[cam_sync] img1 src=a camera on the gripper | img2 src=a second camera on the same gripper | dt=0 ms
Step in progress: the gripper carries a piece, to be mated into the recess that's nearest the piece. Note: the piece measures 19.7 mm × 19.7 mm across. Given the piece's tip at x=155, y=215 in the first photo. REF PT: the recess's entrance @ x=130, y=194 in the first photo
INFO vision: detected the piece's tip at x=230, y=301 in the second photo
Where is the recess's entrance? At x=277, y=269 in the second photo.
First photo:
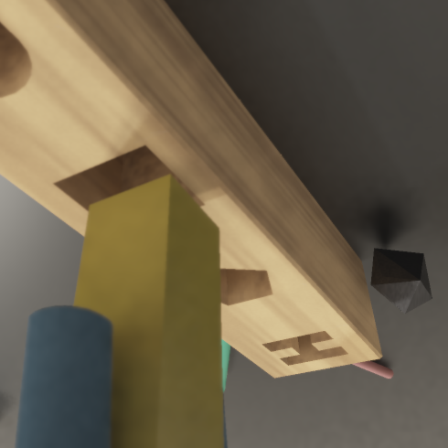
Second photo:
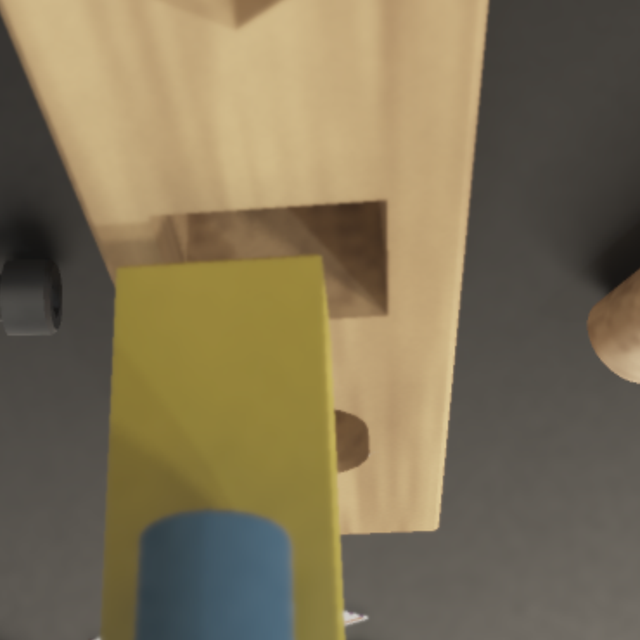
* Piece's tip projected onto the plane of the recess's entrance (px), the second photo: x=230, y=258
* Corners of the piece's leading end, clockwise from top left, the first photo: x=92, y=203, x=169, y=174, x=216, y=225, x=142, y=249
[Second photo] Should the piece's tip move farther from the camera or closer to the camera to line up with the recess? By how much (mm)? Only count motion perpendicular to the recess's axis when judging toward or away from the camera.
Farther, 2 mm
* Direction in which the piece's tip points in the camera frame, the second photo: [-0.01, -0.89, 0.45]
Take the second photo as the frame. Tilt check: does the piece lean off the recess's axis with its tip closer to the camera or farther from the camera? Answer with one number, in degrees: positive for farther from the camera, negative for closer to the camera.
-4
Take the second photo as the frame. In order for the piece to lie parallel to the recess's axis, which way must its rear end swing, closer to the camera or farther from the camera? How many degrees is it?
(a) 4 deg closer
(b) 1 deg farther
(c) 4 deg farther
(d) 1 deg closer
a
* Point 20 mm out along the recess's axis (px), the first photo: x=125, y=277
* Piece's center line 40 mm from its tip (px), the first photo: x=142, y=405
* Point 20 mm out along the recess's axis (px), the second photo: x=281, y=443
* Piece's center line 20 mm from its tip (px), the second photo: x=231, y=491
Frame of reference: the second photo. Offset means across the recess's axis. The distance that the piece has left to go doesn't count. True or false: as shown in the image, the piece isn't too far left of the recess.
False
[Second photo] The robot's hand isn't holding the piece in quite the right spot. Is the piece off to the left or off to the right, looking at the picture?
It's off to the left.
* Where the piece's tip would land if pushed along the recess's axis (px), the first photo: x=155, y=194
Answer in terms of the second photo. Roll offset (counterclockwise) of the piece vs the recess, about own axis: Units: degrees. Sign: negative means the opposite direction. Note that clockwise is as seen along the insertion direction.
0
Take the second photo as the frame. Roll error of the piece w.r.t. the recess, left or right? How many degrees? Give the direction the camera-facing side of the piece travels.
0 deg
